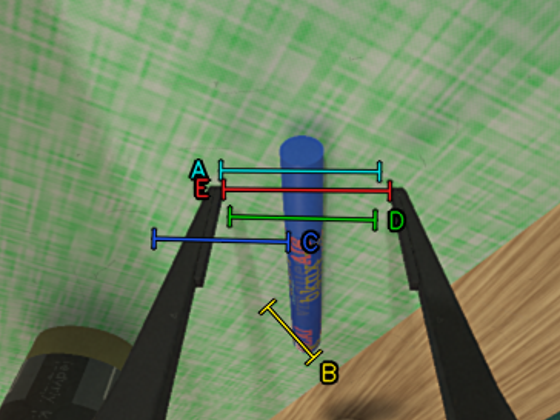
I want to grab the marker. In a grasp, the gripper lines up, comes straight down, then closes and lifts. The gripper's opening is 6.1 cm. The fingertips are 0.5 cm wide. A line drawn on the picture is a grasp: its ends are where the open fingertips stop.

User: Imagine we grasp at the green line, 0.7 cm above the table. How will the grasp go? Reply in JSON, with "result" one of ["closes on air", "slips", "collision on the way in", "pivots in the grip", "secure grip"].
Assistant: {"result": "secure grip"}
